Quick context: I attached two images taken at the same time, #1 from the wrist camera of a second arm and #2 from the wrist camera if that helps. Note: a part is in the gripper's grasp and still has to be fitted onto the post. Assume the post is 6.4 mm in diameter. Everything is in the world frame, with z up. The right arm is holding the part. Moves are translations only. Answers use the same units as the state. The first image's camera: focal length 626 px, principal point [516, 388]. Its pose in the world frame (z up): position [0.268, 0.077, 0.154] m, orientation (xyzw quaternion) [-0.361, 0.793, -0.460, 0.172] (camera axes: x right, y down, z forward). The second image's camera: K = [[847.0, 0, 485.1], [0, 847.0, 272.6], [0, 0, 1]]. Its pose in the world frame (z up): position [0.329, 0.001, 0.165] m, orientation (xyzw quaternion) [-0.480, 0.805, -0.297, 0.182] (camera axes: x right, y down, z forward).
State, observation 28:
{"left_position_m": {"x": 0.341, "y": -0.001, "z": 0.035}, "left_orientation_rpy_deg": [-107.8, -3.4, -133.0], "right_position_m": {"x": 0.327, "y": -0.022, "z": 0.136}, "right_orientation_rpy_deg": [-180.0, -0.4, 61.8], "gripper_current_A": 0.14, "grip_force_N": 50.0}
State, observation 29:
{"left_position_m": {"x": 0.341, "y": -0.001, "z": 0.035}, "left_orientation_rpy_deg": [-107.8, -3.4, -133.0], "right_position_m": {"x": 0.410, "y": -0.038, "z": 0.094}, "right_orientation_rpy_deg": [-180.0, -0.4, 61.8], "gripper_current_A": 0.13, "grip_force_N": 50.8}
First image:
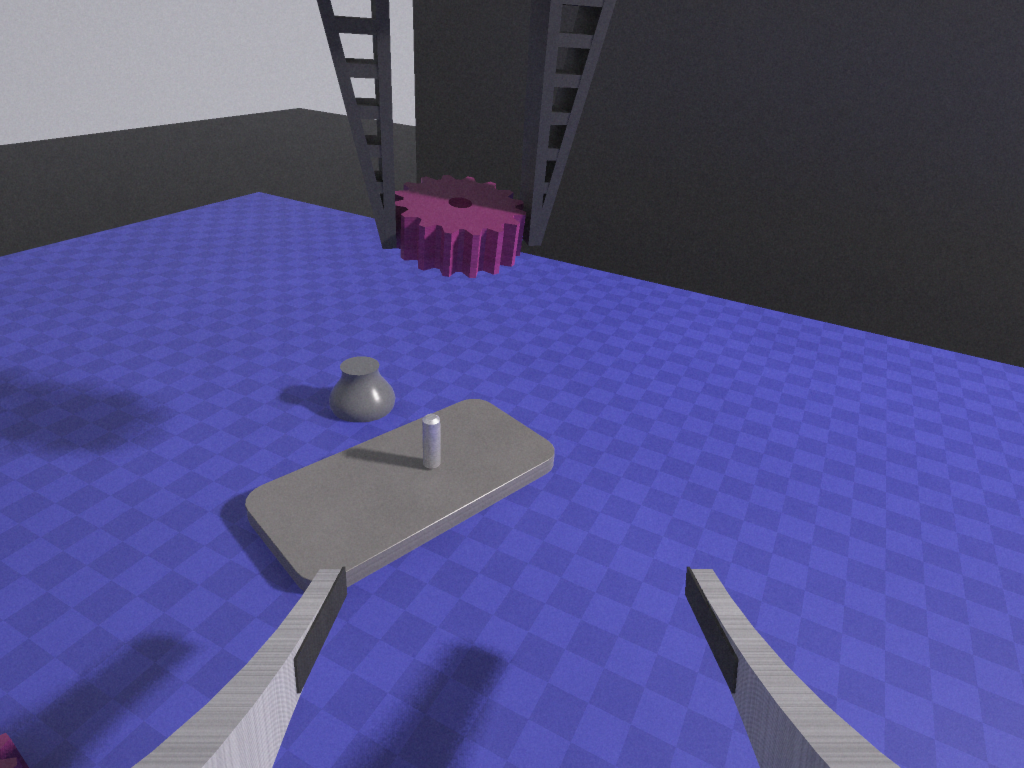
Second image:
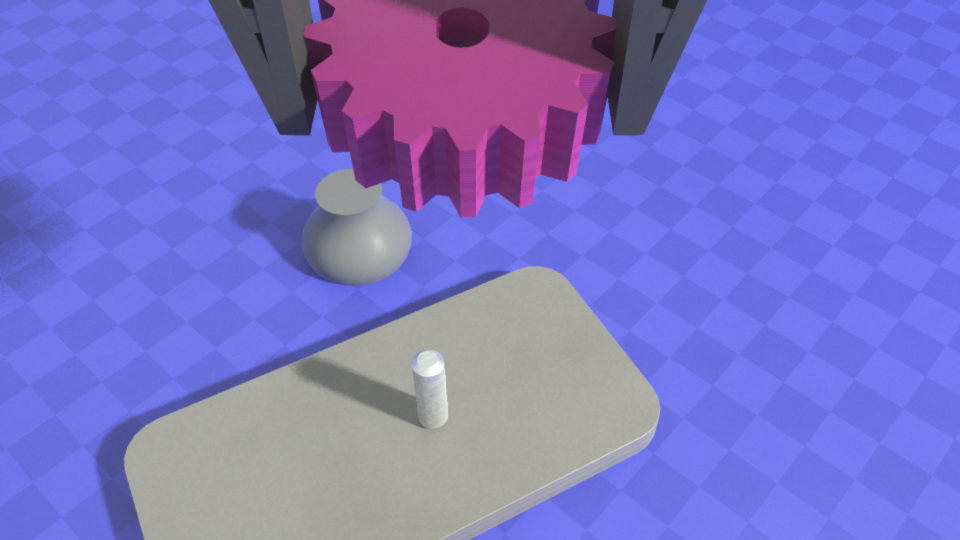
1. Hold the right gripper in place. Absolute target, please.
{"x": 0.410, "y": -0.038, "z": 0.094}
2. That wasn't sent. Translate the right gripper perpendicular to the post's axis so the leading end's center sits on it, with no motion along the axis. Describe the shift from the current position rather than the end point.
{"x": 0.005, "y": 0.007, "z": 0.000}
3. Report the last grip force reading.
50.8 N
